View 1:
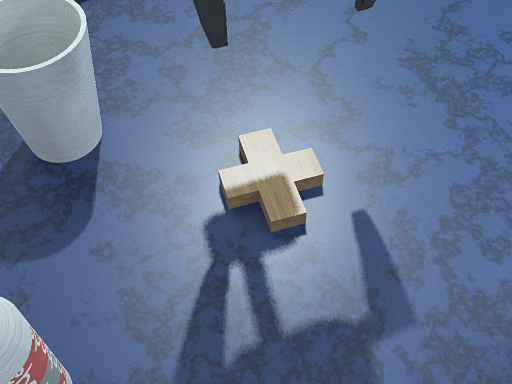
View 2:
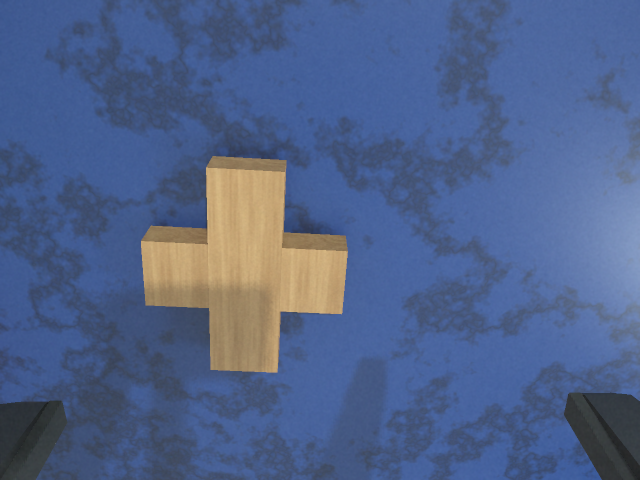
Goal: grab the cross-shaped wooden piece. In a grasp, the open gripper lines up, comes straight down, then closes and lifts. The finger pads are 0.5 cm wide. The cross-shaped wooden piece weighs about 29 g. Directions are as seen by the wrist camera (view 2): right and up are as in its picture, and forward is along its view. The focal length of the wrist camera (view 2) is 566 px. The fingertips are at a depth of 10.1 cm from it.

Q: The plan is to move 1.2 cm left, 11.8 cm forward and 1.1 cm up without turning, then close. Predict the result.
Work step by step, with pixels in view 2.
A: Open fingertips: (171, 289) and (401, 286)
Their height above the table: 0.6 cm
Way in: a finger hits the cross-shaped wooden piece at (165, 295).
Answer: A finger hits the cross-shaped wooden piece on the way in.
